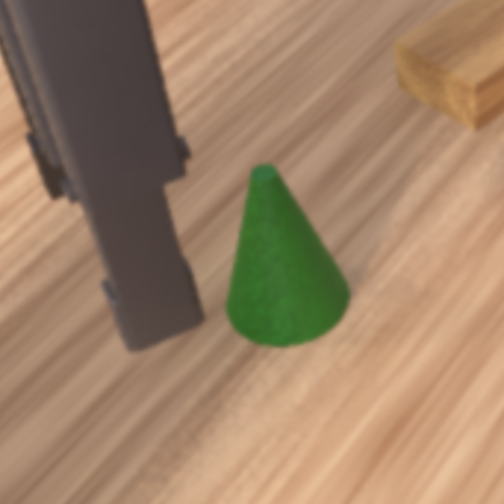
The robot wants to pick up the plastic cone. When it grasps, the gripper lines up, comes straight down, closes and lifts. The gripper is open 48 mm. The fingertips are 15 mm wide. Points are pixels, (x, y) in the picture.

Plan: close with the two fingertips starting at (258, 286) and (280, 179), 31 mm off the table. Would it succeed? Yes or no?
Yes
